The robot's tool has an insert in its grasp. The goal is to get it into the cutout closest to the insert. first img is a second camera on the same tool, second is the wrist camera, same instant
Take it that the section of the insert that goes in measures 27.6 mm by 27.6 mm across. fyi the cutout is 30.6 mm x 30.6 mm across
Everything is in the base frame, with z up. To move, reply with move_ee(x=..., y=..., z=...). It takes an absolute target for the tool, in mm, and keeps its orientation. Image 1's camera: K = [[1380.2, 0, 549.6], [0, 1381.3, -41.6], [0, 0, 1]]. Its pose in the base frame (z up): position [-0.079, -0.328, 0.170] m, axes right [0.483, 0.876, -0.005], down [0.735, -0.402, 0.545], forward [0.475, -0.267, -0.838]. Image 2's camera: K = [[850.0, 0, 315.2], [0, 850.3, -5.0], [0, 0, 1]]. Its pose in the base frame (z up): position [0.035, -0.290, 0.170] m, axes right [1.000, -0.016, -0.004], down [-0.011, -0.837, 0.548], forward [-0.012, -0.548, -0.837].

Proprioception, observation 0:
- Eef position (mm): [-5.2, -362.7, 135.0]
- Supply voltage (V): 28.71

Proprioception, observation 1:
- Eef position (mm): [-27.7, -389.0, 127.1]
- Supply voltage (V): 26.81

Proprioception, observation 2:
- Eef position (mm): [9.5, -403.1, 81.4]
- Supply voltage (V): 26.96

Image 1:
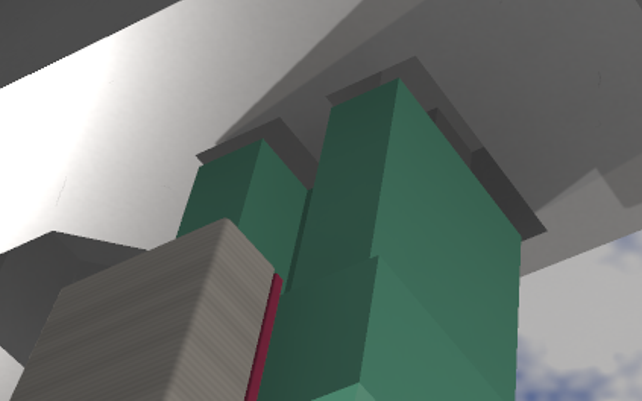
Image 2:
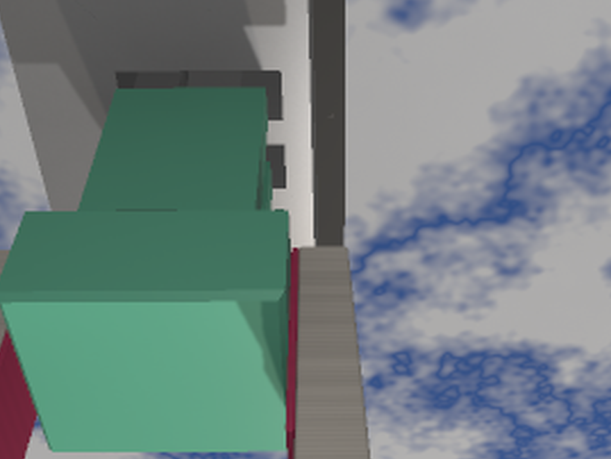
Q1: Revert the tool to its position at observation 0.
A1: move_ee(x=-5.2, y=-362.7, z=135.0)
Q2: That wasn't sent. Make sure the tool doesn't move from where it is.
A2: move_ee(x=9.5, y=-403.1, z=81.4)
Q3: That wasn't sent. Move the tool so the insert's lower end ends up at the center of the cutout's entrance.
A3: move_ee(x=10.7, y=-402.5, z=80.1)
